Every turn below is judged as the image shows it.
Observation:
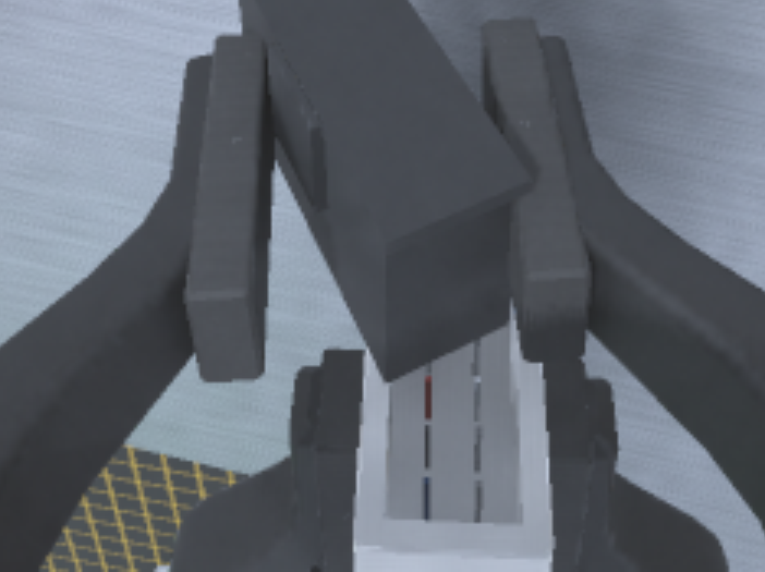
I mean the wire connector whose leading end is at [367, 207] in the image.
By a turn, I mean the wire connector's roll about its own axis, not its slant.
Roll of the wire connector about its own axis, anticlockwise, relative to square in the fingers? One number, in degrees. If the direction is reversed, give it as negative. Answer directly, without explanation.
23.4
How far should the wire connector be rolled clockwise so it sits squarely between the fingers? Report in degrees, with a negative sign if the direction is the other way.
23.4
